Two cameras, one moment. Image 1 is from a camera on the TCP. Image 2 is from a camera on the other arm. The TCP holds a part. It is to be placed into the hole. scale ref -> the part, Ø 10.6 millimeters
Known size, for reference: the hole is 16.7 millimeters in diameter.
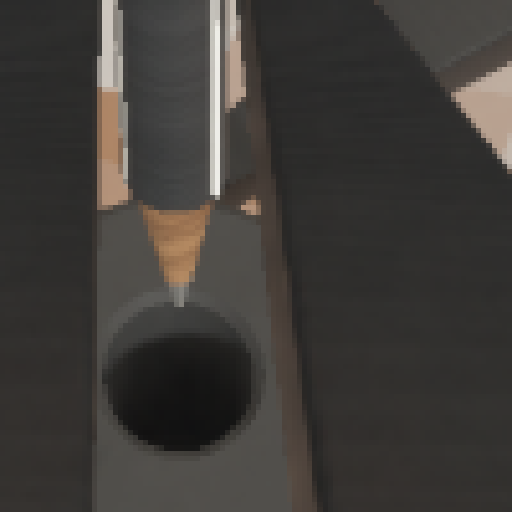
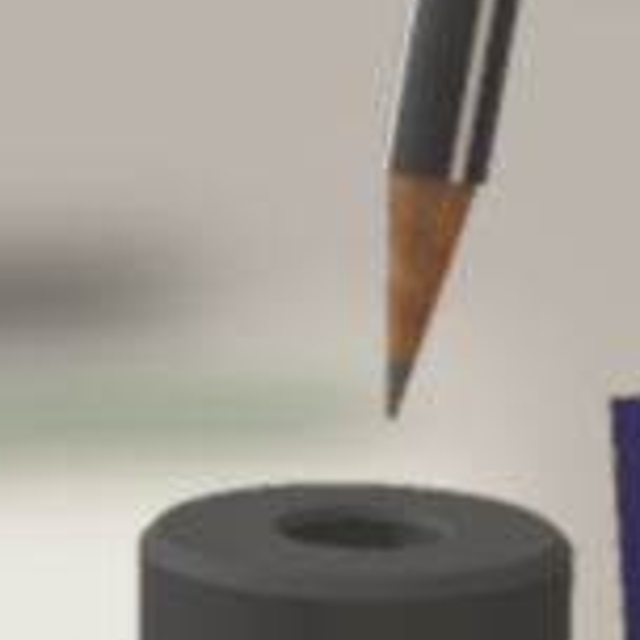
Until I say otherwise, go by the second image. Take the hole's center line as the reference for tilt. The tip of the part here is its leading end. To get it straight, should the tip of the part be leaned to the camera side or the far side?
Lean it 3° to the camera side.
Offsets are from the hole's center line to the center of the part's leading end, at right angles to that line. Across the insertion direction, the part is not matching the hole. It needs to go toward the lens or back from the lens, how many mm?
Back from the lens, 1.3 mm.
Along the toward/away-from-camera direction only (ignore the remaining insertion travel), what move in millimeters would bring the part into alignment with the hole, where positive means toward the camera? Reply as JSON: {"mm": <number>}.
{"mm": -1.3}
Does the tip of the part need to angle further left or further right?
Further right
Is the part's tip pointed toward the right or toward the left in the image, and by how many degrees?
Toward the left, 8°
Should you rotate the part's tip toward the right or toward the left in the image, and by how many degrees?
Toward the right, 8°
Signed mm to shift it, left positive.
2.5 mm
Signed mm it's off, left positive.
-2.5 mm
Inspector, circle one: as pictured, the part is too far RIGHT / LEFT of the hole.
Right
